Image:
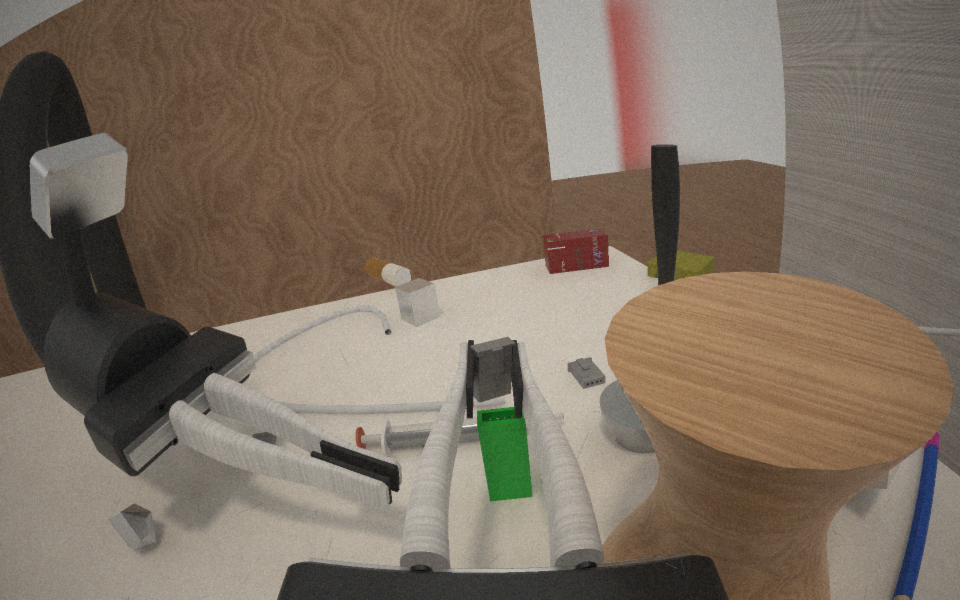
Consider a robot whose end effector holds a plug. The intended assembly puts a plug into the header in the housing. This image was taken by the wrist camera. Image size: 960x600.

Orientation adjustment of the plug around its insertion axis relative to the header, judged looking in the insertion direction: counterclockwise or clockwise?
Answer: clockwise

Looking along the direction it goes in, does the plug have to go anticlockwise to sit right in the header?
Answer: No

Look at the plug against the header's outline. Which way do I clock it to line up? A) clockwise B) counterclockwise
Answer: A

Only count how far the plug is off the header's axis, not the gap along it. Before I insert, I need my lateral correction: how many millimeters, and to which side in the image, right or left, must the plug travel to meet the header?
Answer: 2 mm, right

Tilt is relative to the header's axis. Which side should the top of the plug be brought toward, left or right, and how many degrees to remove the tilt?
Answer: Left, 7°

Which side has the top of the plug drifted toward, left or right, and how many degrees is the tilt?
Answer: Right, 7°

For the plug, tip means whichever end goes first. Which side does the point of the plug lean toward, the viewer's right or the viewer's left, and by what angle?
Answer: The viewer's left, 7°

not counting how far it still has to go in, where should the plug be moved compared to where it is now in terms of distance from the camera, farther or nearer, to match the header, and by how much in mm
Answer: nearer, 5 mm

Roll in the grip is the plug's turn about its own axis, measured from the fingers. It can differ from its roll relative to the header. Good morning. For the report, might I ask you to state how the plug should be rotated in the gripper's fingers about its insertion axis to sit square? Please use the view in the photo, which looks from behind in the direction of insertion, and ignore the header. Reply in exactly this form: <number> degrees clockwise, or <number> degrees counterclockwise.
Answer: 27 degrees clockwise

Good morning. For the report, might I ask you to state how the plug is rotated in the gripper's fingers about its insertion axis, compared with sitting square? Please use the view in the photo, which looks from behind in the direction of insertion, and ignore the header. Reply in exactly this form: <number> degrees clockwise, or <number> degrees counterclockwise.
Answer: 27 degrees counterclockwise

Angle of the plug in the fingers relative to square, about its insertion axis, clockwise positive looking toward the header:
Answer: -27°
